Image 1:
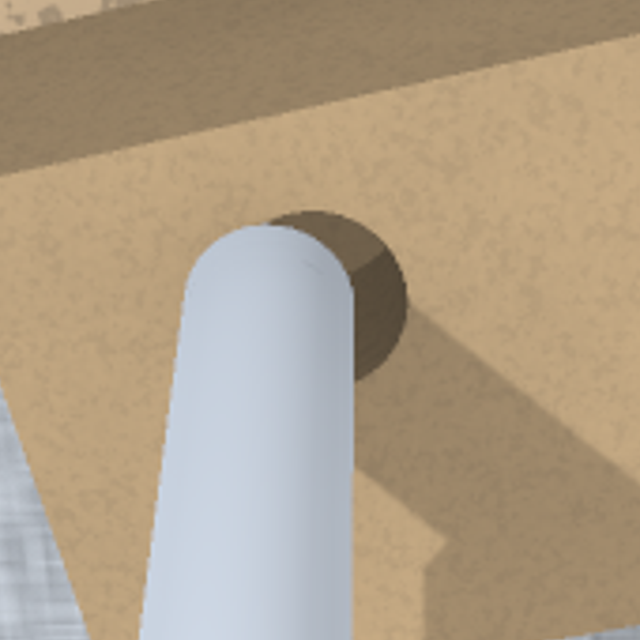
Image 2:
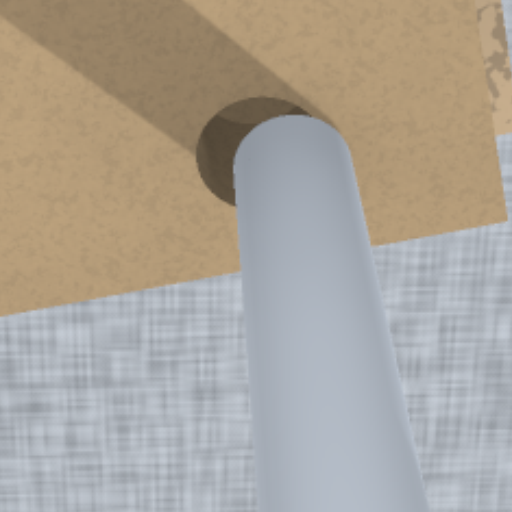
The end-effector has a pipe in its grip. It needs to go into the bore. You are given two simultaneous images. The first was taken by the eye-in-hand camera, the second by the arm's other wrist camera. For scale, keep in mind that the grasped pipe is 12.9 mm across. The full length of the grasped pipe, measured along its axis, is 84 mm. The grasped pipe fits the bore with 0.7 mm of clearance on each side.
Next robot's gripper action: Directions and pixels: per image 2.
Move the pipe 3.2 mm left and 0.9 mm towards the camera. Then push it straight in.
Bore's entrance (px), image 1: (313, 303)
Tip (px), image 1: (269, 308)
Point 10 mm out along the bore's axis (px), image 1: (311, 364)
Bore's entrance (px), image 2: (261, 154)
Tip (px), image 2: (292, 167)
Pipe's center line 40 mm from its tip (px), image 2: (328, 410)
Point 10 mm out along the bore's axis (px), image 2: (266, 203)
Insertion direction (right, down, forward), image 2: [-0.03, -0.37, 0.93]
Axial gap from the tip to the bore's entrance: 1.8 mm
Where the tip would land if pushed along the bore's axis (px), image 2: (291, 158)
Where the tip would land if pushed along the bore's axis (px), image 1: (270, 297)
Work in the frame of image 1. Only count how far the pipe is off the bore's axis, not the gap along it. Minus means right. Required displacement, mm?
-3.3 mm
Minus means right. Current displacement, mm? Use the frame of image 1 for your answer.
3.3 mm
